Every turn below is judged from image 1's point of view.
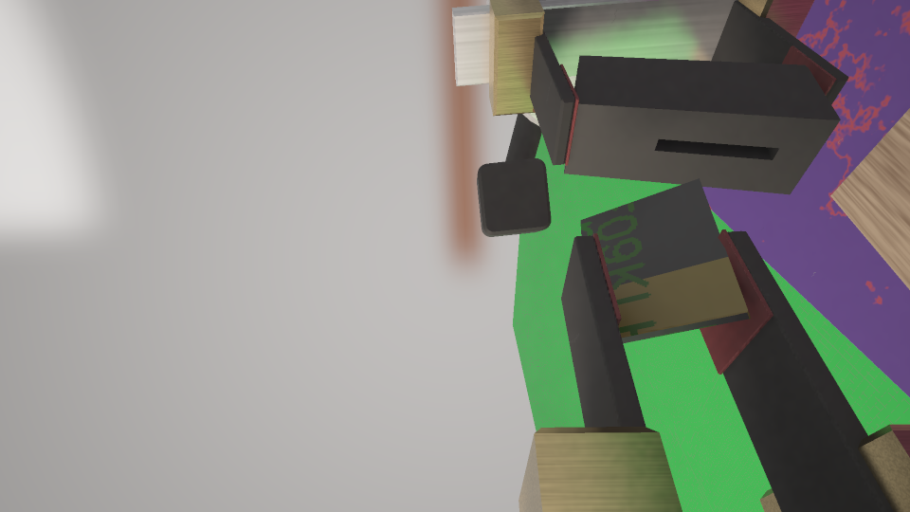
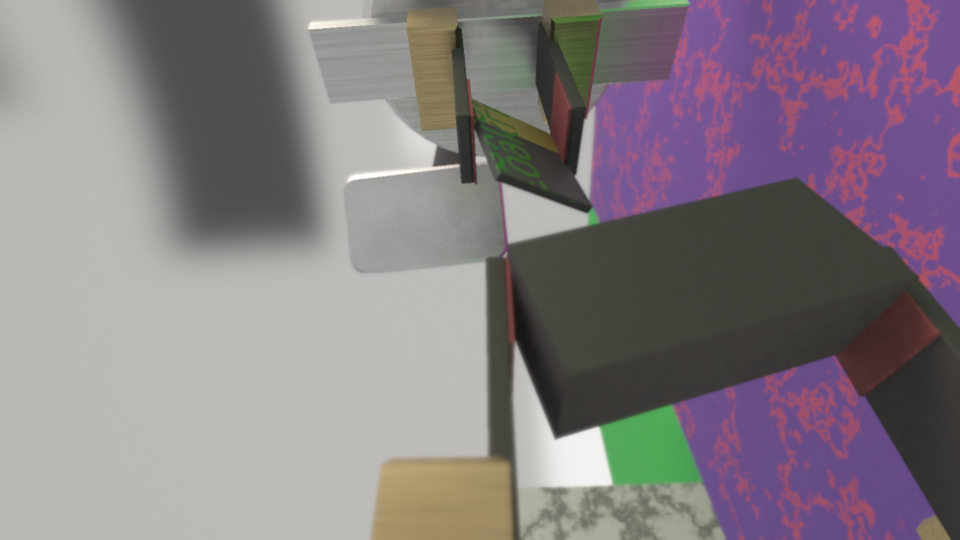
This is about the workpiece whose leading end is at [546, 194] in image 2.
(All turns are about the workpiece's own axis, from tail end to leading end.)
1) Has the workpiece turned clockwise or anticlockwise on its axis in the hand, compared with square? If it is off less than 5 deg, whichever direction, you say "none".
anticlockwise
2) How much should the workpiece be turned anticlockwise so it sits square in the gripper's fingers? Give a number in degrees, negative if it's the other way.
-32
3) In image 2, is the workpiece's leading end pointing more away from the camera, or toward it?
toward
